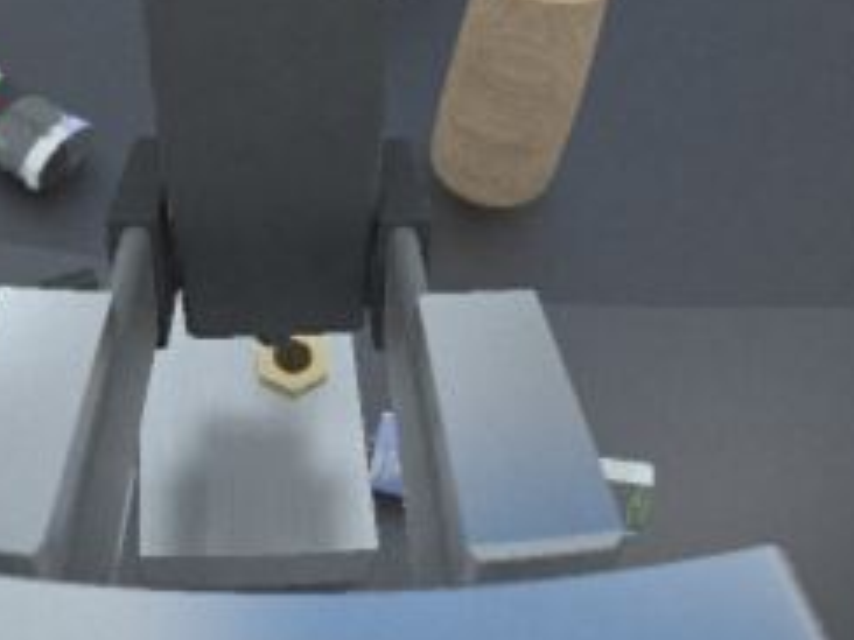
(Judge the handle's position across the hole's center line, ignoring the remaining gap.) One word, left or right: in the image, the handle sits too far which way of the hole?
left

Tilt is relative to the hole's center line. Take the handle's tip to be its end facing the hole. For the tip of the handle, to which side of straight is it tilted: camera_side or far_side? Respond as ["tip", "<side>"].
["tip", "camera_side"]

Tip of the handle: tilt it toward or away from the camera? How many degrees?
Away, 2°

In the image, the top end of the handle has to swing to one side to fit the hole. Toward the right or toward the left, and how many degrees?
Toward the right, 3°

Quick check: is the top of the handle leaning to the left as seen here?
Yes.

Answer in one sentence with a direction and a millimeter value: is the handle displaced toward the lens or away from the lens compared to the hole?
It is displaced 6.8 mm toward the lens.

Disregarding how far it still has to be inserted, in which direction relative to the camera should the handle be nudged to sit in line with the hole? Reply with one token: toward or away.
away
